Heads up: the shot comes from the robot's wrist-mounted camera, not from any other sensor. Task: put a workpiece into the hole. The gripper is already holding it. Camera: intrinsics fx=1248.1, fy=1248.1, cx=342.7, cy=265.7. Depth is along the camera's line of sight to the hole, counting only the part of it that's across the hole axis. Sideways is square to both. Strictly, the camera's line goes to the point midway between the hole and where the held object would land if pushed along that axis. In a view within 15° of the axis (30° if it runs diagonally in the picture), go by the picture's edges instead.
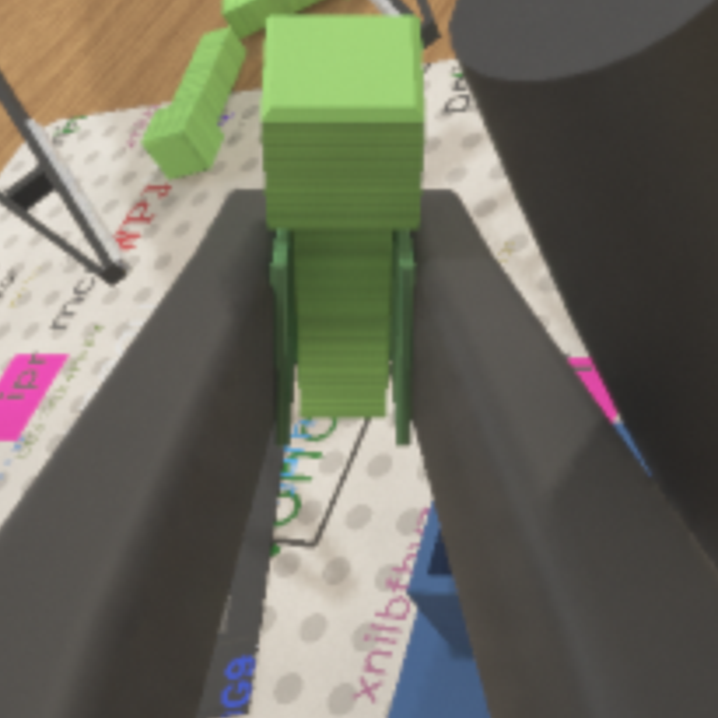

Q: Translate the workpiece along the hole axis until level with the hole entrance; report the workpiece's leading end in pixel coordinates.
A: [467, 547]

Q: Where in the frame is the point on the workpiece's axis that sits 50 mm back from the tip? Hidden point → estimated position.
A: [343, 94]

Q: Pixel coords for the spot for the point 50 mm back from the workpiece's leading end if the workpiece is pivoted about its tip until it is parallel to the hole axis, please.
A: [129, 99]

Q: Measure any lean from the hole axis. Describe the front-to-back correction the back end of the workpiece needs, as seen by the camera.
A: Leaning away from the camera

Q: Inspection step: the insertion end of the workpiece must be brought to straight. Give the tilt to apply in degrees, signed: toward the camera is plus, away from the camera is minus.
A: 20°

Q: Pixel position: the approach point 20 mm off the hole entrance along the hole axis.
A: [412, 468]

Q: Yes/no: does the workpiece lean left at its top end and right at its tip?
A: no

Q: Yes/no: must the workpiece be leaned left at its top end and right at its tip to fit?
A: yes

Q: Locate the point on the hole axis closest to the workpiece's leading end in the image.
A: [345, 378]

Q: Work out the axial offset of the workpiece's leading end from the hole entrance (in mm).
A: 41 mm

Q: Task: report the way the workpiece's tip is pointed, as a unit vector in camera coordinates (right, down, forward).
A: [0.00, 0.65, 0.76]

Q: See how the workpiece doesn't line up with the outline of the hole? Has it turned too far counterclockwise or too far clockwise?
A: counterclockwise

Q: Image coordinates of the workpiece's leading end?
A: [343, 383]

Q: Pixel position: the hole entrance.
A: [468, 542]
